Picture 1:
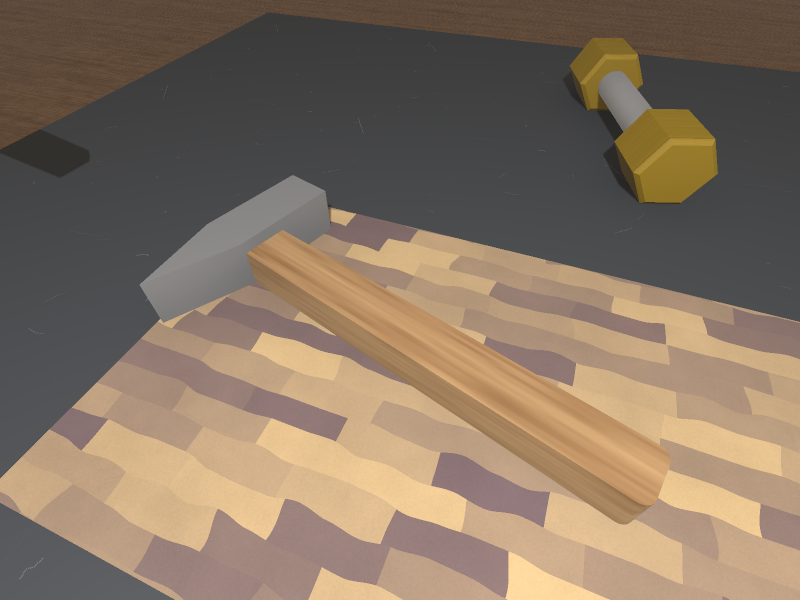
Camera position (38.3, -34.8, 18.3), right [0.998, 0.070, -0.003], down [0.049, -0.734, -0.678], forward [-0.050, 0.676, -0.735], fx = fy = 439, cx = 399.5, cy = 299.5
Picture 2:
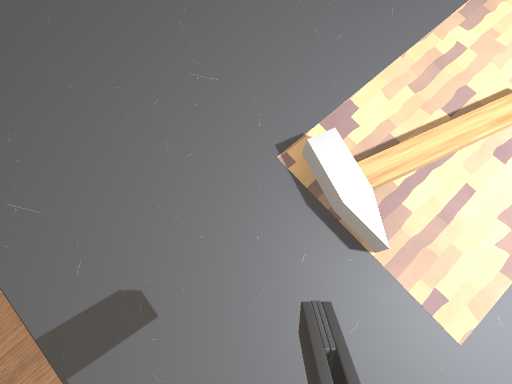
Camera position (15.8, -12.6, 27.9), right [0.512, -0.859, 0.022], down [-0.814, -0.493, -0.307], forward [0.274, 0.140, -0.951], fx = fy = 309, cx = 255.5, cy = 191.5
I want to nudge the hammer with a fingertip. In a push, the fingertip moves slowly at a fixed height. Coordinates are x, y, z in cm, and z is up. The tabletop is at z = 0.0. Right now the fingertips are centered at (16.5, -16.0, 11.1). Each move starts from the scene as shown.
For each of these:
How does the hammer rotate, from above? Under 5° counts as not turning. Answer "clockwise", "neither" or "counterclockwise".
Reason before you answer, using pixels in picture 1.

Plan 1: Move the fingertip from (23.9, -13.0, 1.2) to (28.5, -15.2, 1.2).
Center of mass: (271, 247)
Path: (198, 218) to (260, 243)
Looking along the push, its line passes 0.1 cm left of the center of mass.
That leaves almost no lever to turn it.
Answer: neither

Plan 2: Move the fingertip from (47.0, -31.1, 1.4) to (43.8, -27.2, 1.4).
Center of mass: (271, 247)
Path: (671, 577) to (551, 455)
Looking along the push, its line passes 3.8 cm right of the center of mass.
The fingertip meets that side 74° from head-on, so it slides along it, and the force ends up near the center of mass.
Answer: neither
